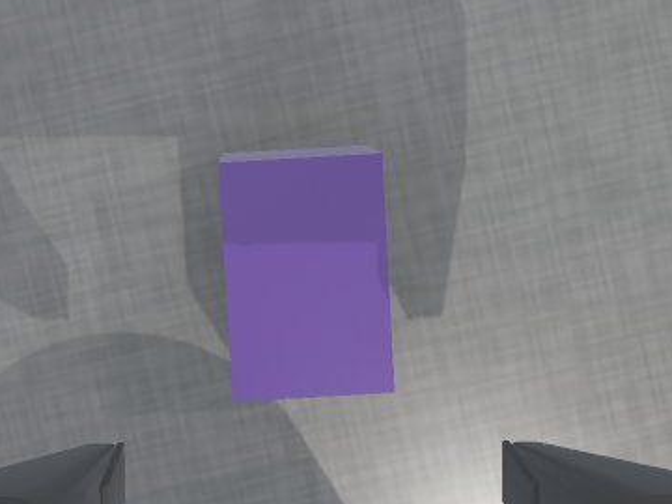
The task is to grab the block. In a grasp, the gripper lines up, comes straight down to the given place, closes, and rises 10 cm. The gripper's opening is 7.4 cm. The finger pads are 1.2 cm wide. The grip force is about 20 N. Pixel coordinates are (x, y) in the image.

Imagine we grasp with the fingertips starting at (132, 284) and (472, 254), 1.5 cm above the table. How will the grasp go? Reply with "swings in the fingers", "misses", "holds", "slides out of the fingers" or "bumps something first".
holds
